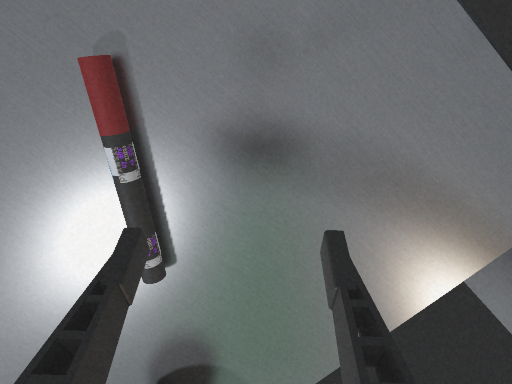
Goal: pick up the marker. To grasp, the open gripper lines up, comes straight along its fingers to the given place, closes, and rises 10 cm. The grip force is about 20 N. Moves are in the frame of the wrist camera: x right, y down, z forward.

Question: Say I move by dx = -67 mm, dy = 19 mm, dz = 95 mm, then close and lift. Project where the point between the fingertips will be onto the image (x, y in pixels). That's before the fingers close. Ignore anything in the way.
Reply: [140, 247]

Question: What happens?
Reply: It's held firmly, and lifts cleanly.
